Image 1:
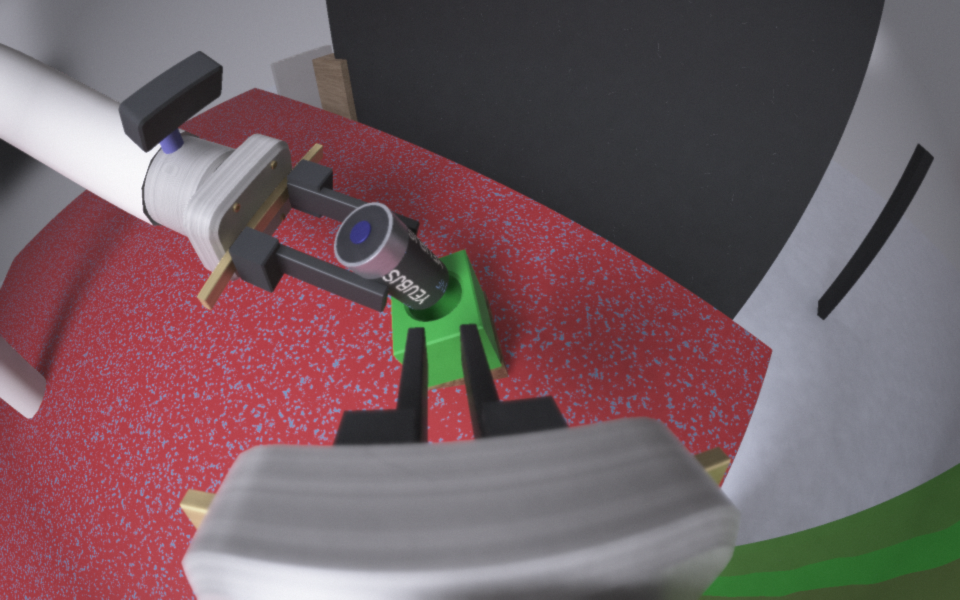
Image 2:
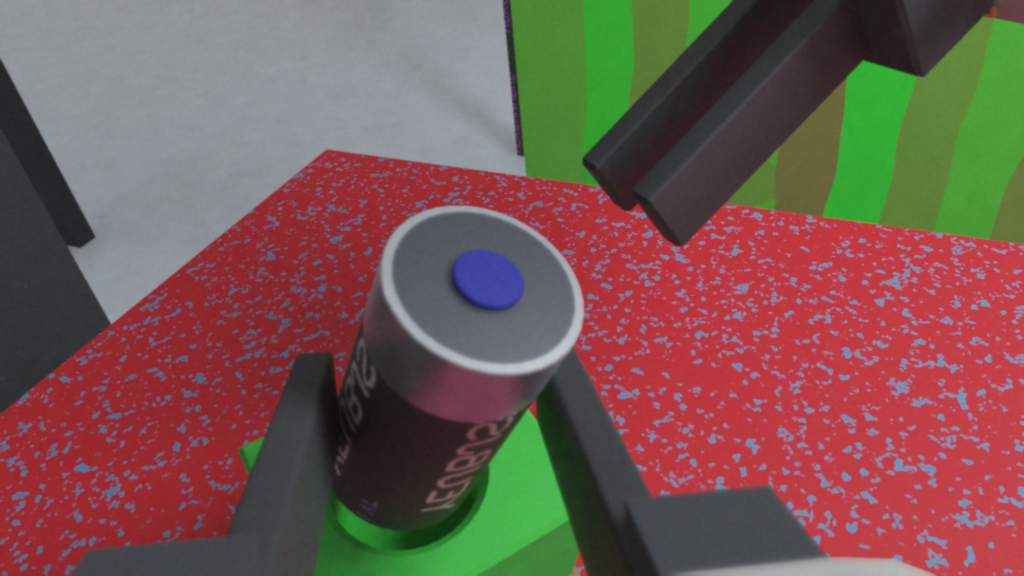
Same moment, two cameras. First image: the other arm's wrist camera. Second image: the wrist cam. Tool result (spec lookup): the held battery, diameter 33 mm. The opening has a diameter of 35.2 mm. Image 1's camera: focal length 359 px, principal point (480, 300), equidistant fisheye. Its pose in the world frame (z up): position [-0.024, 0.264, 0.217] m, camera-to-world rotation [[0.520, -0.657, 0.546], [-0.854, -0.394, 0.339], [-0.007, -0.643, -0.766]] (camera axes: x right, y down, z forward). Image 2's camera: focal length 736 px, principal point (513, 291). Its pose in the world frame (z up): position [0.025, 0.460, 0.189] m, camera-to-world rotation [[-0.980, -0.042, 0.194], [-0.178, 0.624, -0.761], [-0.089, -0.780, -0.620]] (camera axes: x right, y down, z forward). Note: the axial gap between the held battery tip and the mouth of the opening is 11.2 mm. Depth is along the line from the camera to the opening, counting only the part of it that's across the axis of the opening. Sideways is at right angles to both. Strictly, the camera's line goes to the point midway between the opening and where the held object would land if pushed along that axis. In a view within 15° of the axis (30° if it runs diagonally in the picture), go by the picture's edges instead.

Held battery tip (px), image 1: (423, 282)
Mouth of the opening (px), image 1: (433, 294)
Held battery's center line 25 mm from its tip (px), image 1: (401, 265)
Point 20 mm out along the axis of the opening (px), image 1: (420, 273)
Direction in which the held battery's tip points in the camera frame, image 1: [0.33, 0.33, 0.88]
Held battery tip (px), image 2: (400, 456)
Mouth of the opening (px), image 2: (403, 470)
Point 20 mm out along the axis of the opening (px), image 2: (397, 428)
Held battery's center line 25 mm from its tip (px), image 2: (429, 398)
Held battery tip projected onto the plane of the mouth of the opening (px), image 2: (404, 478)
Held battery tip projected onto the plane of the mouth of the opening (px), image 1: (430, 294)

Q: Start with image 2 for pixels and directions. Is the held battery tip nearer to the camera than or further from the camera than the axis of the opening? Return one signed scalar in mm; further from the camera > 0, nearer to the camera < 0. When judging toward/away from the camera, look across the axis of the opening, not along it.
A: -1.9

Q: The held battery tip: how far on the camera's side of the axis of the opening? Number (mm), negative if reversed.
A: 1.9

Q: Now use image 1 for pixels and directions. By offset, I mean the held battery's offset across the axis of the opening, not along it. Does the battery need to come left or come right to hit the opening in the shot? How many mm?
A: Right, 1.4 mm

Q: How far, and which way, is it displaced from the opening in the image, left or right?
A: 1.4 mm left
